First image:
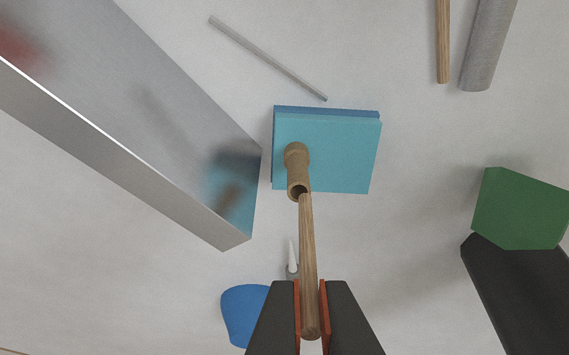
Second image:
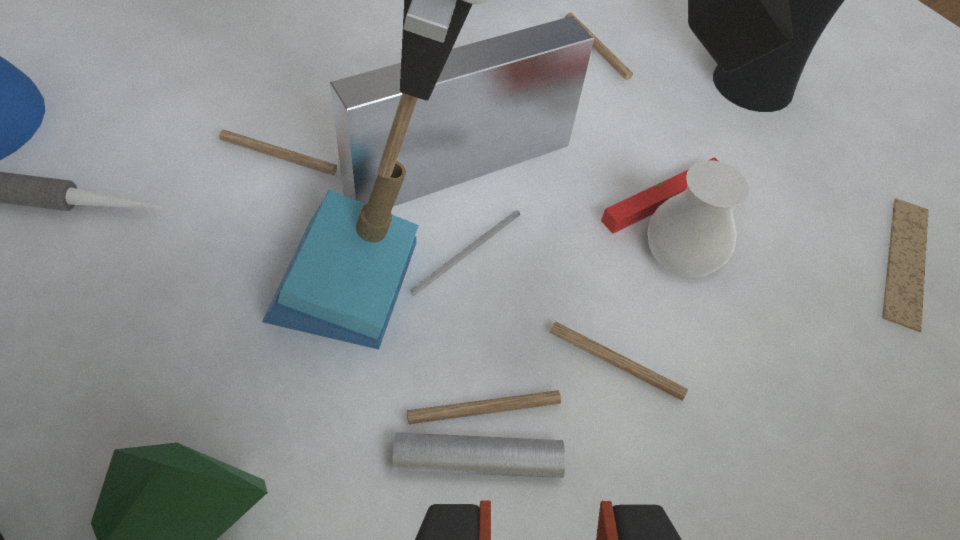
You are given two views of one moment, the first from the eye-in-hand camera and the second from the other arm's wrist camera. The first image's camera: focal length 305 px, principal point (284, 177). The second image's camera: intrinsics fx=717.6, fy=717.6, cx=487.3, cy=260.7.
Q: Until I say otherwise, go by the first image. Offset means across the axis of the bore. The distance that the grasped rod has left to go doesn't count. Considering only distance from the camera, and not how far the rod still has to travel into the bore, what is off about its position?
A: It is too far from the camera
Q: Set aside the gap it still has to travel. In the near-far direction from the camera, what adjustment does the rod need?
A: Move it nearer the camera.
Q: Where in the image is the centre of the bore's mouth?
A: (298, 192)
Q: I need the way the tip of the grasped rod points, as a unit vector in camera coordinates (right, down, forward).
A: [0.04, -0.47, 0.88]
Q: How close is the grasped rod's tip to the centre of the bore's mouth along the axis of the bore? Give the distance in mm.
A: 0.3 mm
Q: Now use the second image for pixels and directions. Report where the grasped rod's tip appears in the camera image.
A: (384, 172)
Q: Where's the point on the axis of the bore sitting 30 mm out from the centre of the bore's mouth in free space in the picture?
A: (408, 128)
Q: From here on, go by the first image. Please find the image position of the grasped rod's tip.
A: (304, 198)
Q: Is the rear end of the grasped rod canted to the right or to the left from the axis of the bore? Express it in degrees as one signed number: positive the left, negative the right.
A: 1.9
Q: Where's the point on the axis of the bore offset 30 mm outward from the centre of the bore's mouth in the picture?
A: (301, 228)
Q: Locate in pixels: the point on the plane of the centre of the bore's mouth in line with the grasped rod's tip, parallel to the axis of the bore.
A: (304, 198)
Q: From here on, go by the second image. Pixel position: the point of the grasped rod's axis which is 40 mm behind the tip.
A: (404, 111)
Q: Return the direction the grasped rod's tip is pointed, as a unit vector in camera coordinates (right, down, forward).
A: [-0.32, 0.54, 0.78]
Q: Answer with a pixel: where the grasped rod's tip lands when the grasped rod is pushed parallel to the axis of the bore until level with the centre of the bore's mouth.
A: (384, 172)
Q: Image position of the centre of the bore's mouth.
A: (393, 170)
